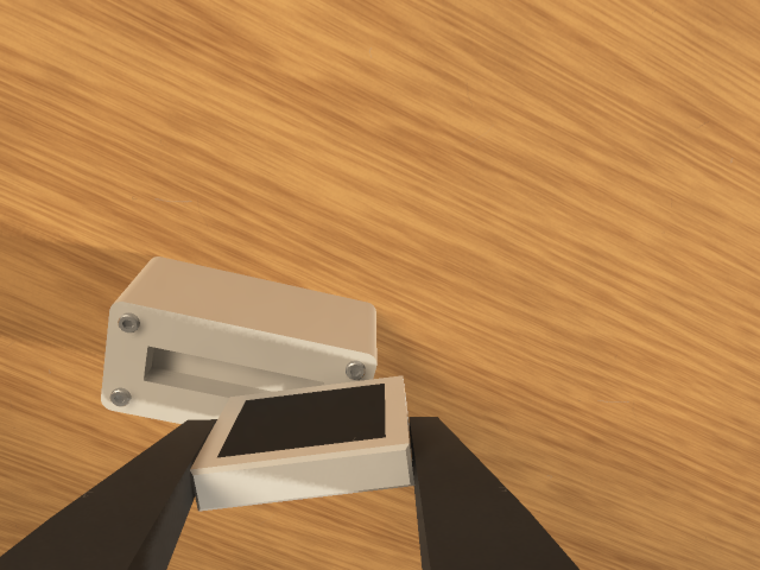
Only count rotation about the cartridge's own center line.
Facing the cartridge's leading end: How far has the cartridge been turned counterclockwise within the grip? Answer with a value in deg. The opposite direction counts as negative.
-7

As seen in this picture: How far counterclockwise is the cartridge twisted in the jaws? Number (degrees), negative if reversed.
7

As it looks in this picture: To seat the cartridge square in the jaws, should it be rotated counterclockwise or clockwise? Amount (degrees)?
7° clockwise

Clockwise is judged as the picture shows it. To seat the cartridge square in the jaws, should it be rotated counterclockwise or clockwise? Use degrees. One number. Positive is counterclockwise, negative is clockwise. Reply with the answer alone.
-7
